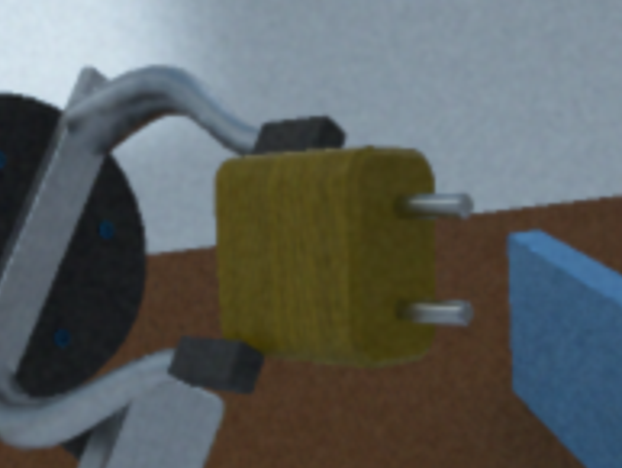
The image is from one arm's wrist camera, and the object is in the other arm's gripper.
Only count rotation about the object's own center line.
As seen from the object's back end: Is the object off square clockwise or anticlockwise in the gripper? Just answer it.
Clockwise
